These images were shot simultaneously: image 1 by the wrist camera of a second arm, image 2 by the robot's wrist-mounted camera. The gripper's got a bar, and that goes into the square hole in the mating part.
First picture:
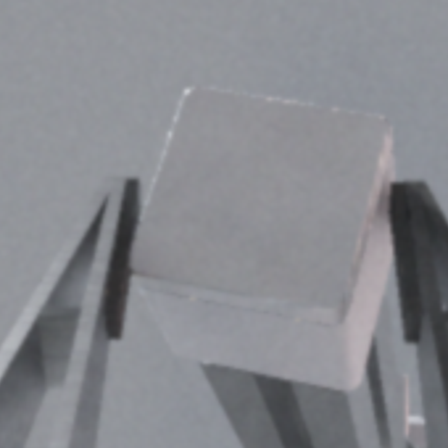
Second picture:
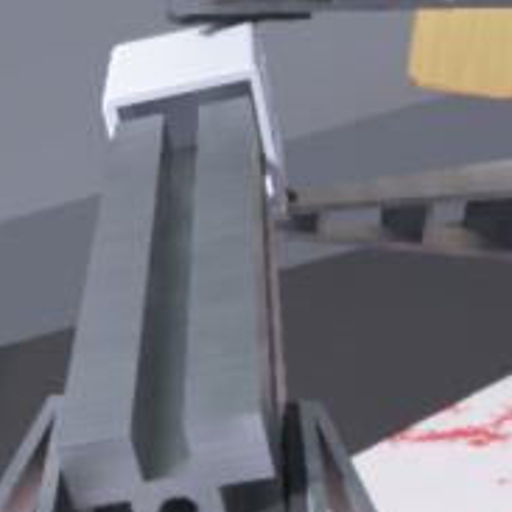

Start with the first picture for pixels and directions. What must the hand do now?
It's lined up and straight, so push it straight in.
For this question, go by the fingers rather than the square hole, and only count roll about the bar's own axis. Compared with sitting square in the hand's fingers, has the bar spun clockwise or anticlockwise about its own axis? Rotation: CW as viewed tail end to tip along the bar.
Anticlockwise
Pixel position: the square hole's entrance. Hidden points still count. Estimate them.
(286, 286)
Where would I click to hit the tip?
(291, 307)
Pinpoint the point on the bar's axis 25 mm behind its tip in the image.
(310, 372)
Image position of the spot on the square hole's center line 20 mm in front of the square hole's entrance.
(303, 344)
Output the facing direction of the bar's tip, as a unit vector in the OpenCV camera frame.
[-0.13, -0.41, -0.90]
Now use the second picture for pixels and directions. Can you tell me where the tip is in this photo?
(196, 173)
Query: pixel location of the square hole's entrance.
(196, 157)
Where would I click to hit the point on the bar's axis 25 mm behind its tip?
(192, 245)
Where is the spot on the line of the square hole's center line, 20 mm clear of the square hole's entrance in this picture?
(195, 210)
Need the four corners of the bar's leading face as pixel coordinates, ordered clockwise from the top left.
(115, 123), (249, 95), (273, 220), (146, 245)
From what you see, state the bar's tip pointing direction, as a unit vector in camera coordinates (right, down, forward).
[0.03, -0.59, 0.81]
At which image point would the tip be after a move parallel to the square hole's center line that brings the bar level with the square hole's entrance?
(196, 156)
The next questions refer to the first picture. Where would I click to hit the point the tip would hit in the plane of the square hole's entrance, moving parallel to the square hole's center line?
(284, 286)
